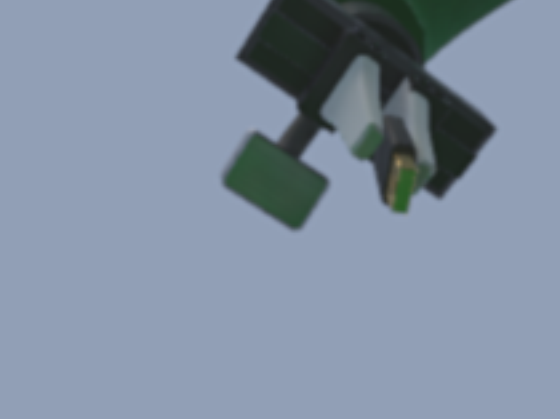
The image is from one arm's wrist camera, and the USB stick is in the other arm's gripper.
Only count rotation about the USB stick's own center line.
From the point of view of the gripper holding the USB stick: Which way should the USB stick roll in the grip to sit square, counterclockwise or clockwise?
counterclockwise

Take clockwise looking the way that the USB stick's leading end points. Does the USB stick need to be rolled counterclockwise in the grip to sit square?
yes

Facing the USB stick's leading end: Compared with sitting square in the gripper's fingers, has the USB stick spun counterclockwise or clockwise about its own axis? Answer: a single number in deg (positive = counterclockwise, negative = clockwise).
+27

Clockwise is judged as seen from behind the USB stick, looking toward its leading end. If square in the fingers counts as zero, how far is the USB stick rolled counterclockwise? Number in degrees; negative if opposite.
-27
